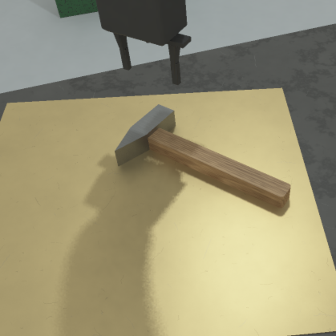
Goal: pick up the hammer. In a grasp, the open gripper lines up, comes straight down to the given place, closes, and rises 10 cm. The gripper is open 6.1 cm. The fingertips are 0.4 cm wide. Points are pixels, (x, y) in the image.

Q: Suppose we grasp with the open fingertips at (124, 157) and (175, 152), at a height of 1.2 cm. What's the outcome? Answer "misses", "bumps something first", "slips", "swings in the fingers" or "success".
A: bumps something first
